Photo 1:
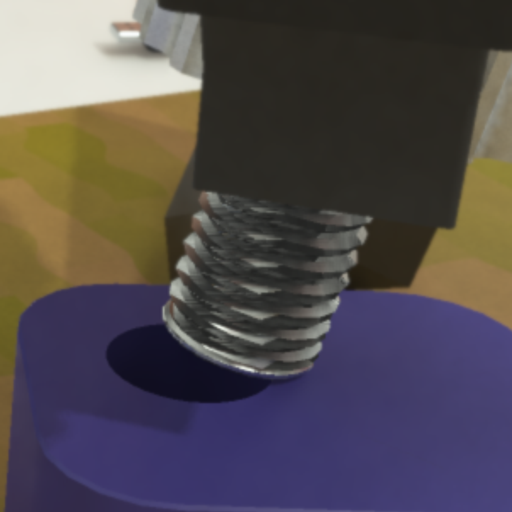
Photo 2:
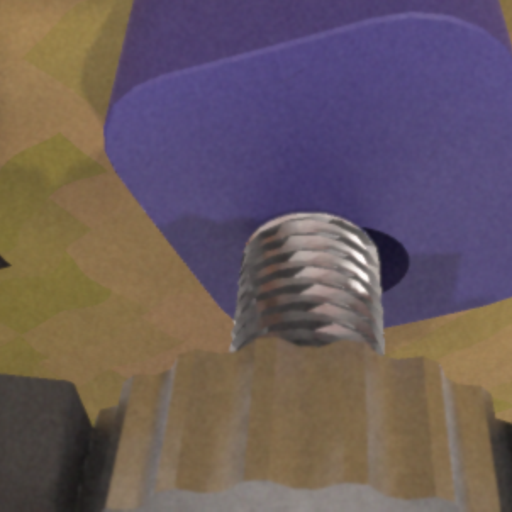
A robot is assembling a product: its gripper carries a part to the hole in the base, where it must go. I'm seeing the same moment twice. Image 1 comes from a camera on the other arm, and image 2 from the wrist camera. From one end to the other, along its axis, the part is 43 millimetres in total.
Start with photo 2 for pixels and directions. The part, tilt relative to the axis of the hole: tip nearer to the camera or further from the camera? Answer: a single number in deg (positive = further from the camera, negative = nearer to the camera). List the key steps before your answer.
If it were straight, the part would be seen about 54° from end-on
It's seen about 44° from end-on
Its back end leans 54 - 44 = 10° nearer to the camera, so its tip points further from the camera
=> 10
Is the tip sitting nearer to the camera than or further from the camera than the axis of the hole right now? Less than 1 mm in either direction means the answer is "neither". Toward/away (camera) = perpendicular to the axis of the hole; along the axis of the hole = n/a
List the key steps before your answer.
Photo 2: tip at (310, 258), hole at (341, 266)
Photo 1: tip at (236, 339), hole at (189, 361)
Let g be the gap along the axis, d the offset away from photo 2's camera, and s the offset to the right in photo 2
s ≈ -3.6 mm
In photo 2 it looks -1.1 mm out along the axis: 0.82 g + 0.57 d + 0.01 s = -1.1
In photo 1 it looks 4.4 mm across the axis (right is positive): -1.0 d - 0.09 s = 4.4
Solving: g = 1.5 mm, d = -4.1 mm
=> nearer
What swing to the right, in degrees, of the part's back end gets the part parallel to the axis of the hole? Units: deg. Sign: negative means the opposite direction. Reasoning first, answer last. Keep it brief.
Tip at (310, 258)
30 mm back along its center line: (303, 475)
If it were straight, that would be at (311, 501)
The difference has a component of 6.7 px to the left
At about 10.88 px/mm, that's 6.7 / 10.88 = 0.6 mm
Its back end leans asin(0.6 / 30) = 1° that way, so its tip points to the right
=> 1
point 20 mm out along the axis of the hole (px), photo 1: (211, 174)
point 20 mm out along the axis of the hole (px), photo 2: (346, 414)
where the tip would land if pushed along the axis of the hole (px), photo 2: (310, 247)
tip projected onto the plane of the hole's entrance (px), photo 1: (235, 352)
